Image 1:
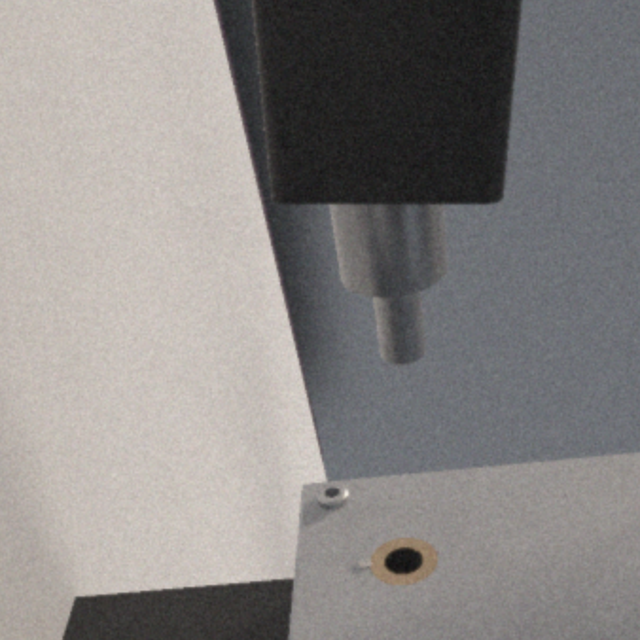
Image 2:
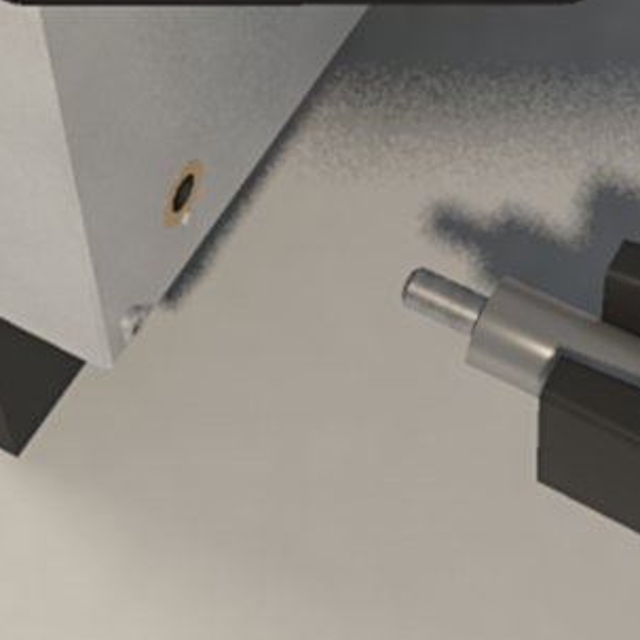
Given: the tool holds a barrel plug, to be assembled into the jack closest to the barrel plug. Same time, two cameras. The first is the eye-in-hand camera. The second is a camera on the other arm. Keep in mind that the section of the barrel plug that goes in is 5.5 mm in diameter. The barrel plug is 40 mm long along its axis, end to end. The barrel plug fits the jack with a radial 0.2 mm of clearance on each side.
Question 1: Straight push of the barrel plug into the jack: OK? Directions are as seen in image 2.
No. Shift the barrel plug 2 mm down in the image and 3 mm farther from the camera. Then push it straight in.
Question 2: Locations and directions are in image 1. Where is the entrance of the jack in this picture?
(403, 561)
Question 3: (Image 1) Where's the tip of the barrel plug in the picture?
(403, 357)
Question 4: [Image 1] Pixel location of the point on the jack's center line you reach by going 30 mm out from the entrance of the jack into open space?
(379, 385)
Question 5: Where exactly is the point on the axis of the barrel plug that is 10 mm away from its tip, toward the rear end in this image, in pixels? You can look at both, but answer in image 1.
(395, 278)
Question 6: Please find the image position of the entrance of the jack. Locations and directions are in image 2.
(183, 193)
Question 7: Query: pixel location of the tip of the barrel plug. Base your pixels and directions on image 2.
(408, 283)
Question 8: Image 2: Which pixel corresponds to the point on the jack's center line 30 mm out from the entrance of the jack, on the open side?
(381, 286)
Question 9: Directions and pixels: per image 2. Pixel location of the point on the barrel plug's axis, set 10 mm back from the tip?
(479, 317)
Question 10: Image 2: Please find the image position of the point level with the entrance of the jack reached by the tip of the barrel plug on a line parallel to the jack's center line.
(181, 178)
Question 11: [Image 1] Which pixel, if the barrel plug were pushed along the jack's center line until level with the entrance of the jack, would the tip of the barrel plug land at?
(426, 559)
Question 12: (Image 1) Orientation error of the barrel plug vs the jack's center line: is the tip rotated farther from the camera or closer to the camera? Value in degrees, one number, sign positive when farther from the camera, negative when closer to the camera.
0.0
